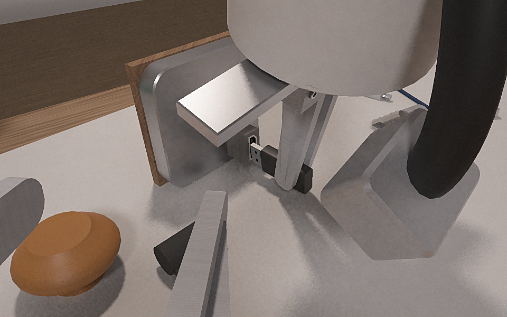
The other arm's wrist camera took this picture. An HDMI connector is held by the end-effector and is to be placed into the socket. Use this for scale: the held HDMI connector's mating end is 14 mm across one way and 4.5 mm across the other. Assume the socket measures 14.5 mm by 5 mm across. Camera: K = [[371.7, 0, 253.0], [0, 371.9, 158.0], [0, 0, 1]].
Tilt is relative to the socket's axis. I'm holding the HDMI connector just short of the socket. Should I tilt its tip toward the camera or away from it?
Away from the camera.
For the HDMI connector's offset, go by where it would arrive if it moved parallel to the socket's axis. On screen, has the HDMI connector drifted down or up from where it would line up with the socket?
Down
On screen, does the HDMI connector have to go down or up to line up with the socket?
Up
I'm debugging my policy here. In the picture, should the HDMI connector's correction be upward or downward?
Upward
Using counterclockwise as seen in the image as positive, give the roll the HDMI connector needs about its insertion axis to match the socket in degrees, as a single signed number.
-9
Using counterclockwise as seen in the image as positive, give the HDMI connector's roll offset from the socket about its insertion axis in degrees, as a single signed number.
9
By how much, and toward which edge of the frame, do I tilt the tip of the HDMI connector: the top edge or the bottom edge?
2° toward the bottom edge
